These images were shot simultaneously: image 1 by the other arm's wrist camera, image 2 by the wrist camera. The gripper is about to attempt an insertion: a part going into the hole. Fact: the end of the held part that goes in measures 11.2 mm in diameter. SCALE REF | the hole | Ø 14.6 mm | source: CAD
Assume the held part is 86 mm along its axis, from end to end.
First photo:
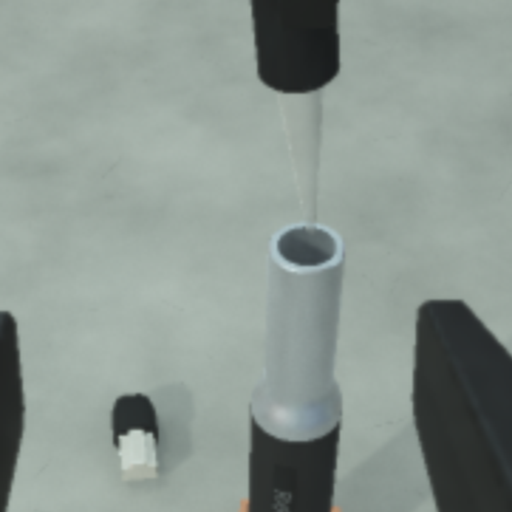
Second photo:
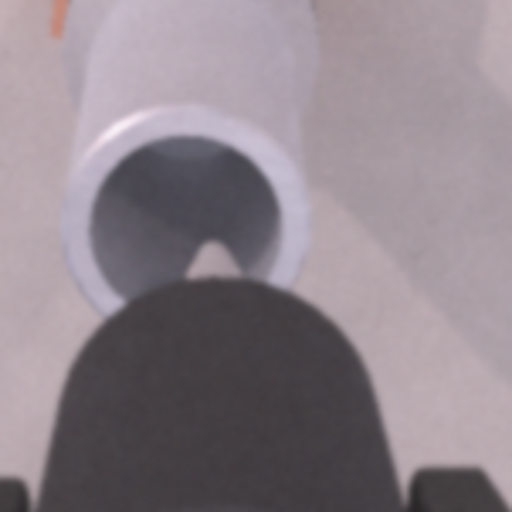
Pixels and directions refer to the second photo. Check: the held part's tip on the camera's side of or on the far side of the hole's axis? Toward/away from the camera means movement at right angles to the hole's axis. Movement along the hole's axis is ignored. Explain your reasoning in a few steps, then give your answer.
The second photo: tip at [213, 257], hole at [185, 230]
The first photo: tip at [310, 229], hole at [307, 246]
Let g be the gap along the axis, d the offset away from the second photo's camera, and s the offset to the right in the second photo
s ≈ 2.1 mm
In the second photo it looks 1.9 mm out along the axis: 0.31 g + 0.95 d - 0.02 s = 1.9
In the first photo it looks 4.0 mm out along the axis: 0.76 g + 0.08 d + 0.65 s = 4.0
Solving: g = 3.4 mm, d = 0.9 mm
Final answer: Far side
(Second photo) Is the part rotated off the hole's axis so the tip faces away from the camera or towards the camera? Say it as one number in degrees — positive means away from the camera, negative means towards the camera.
6
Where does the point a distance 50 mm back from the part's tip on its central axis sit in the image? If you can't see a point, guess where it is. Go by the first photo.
[297, 52]
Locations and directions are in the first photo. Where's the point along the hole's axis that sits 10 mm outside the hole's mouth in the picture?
[309, 214]
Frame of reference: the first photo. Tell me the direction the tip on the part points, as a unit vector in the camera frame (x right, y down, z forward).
[0.13, 0.67, 0.73]
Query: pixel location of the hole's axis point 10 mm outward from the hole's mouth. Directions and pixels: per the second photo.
[184, 274]
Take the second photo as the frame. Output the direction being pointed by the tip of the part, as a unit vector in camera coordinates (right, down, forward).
[0.02, -0.38, 0.93]
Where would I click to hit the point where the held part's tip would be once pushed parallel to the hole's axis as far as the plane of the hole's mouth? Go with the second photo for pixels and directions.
[213, 242]
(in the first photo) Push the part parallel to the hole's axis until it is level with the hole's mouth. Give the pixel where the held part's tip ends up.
[310, 240]
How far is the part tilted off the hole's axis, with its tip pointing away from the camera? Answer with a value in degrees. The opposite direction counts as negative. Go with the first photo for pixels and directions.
1
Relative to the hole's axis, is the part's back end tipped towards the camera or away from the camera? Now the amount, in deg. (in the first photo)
Towards, 1°
